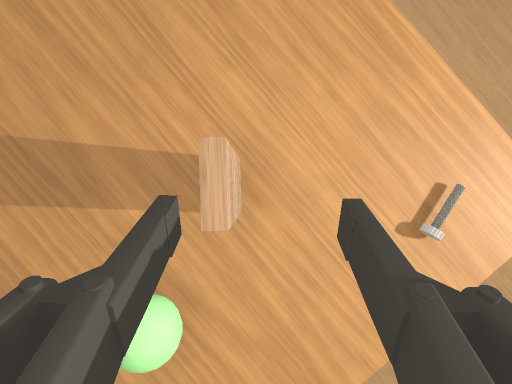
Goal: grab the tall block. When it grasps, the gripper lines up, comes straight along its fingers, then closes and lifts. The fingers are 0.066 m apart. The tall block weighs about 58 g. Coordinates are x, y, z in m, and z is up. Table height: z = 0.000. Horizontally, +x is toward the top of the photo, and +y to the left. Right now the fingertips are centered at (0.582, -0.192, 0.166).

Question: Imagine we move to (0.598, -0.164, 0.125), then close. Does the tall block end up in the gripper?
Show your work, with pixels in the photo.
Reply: Open fingertips: (147, 180) and (267, 182)
Their height above the table: 0.125 m
Way in: clear.
The fingers overlap it by 0.003 m from their tips.
Width at the pads: 0.014 m
Once gripped, the pads press on it head-on.
Weight: about 58 g
Center of mass: (225, 185)
The pads can hold that.
Answer: Yes

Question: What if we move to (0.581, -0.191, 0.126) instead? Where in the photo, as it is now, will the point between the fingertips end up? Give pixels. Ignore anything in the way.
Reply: (257, 211)

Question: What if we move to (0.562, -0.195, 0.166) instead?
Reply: (266, 264)

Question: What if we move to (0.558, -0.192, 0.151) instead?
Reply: (259, 266)

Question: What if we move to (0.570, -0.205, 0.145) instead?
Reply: (286, 238)
